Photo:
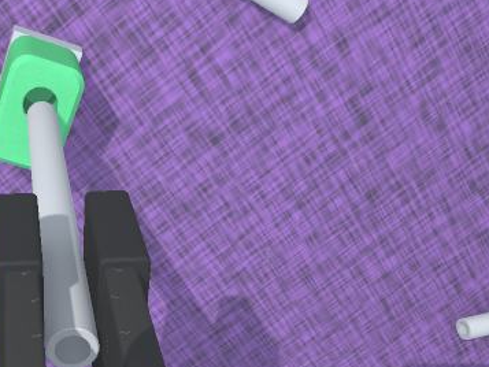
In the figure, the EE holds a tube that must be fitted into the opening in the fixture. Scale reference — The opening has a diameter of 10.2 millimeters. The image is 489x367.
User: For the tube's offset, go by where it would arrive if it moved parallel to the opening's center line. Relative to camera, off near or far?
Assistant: Far
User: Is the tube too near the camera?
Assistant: No
